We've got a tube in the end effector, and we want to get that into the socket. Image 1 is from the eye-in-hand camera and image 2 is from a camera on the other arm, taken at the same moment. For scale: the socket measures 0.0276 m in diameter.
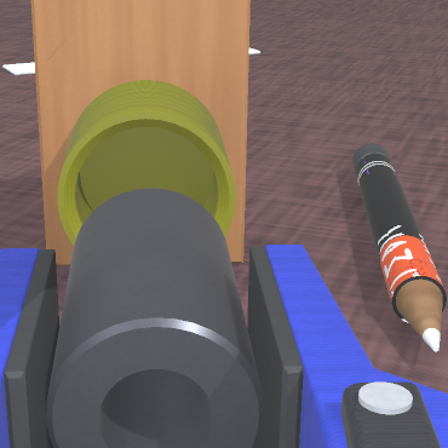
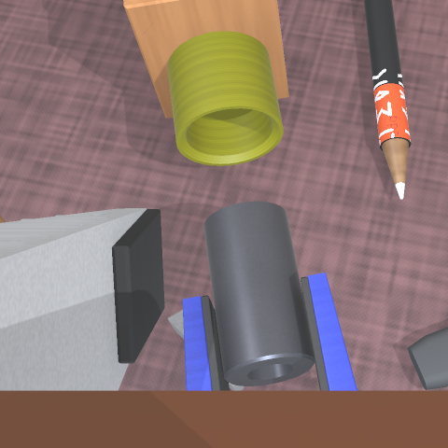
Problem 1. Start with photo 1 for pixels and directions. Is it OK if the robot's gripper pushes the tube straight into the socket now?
Yes. It's lined up and straight, so guide it straight in.
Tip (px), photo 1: [150, 262]
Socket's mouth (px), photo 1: [146, 200]
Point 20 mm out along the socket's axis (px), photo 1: [147, 238]
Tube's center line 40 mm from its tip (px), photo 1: [155, 390]
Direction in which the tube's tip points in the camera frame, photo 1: [-0.05, -0.38, 0.92]
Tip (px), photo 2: [245, 222]
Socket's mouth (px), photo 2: [230, 137]
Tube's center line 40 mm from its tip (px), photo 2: [266, 349]
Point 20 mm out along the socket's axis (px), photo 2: [239, 191]
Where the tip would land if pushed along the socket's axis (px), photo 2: [232, 137]
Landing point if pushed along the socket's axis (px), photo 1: [149, 200]
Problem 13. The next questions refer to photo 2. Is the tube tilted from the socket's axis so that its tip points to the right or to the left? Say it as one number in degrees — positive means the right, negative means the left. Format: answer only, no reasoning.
0
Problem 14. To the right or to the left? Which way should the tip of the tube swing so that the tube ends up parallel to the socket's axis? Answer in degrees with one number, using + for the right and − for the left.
0
